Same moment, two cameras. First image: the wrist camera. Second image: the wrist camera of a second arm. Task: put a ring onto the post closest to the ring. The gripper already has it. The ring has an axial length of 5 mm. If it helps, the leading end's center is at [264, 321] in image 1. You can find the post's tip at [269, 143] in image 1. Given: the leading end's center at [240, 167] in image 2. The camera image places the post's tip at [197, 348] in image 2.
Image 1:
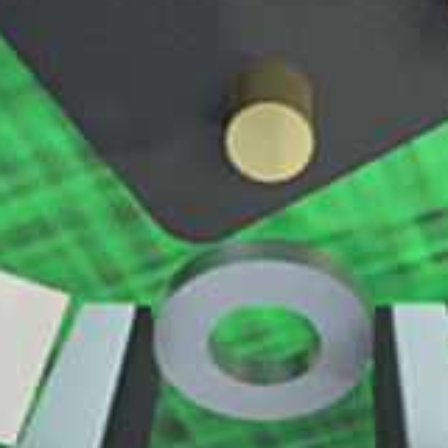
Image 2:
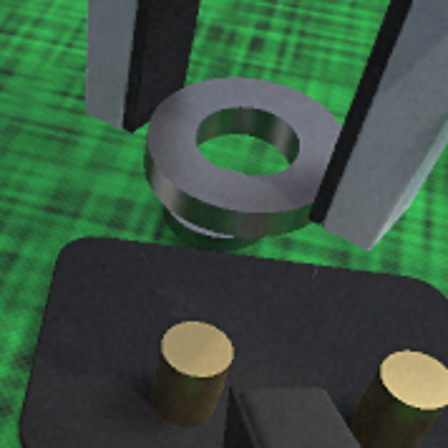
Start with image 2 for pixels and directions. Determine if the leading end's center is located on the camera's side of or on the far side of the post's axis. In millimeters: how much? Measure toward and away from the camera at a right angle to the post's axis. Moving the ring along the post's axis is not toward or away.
3 mm to the camera's side
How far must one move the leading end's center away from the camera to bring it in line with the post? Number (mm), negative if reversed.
+3
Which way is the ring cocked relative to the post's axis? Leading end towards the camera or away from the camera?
Away
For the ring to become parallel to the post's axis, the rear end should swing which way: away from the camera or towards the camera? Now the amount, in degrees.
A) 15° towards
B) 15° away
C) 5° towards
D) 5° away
D
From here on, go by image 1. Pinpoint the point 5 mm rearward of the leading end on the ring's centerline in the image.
[264, 345]
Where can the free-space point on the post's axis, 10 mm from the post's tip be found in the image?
[268, 170]
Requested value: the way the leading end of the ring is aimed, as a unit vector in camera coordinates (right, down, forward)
[-0.04, -0.71, 0.71]
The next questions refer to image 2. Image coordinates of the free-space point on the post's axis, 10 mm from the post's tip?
[206, 316]
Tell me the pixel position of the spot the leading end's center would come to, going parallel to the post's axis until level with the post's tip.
[189, 358]
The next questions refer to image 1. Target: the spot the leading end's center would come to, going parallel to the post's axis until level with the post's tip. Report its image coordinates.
[270, 160]
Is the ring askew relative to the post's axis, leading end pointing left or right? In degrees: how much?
2° left
